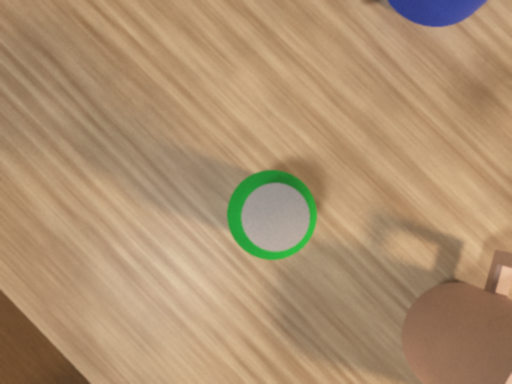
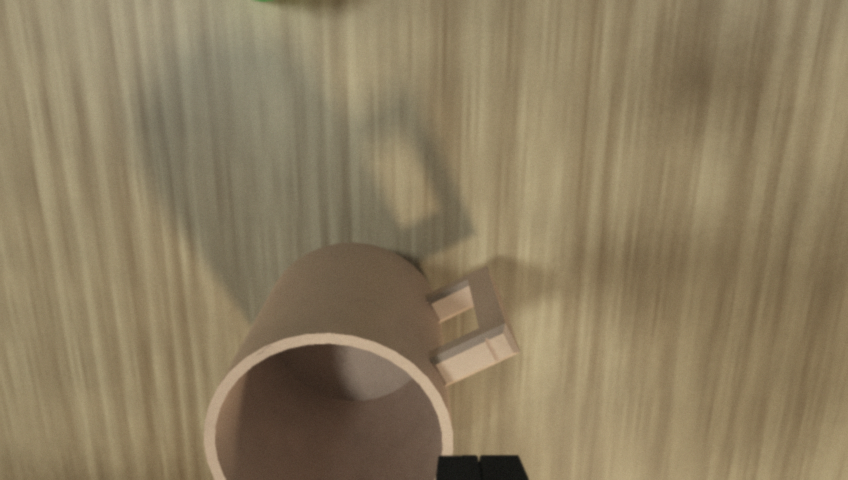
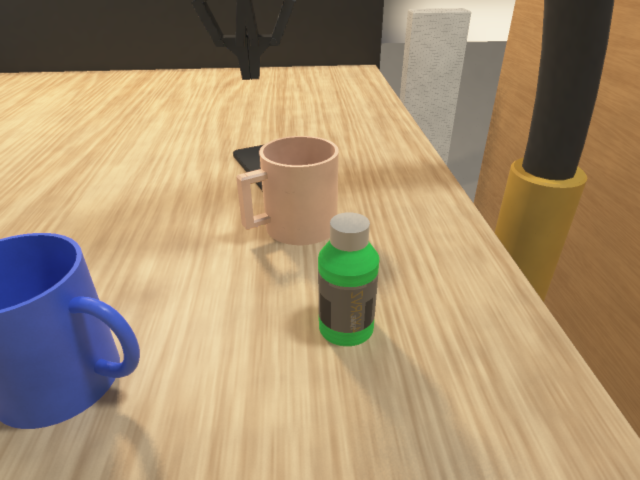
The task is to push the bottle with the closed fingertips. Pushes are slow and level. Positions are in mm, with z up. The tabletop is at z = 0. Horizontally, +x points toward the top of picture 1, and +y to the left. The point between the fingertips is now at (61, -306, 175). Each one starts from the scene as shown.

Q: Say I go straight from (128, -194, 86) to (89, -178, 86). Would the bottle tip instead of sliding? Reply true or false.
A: true

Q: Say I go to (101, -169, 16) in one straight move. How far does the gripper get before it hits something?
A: About 145 mm
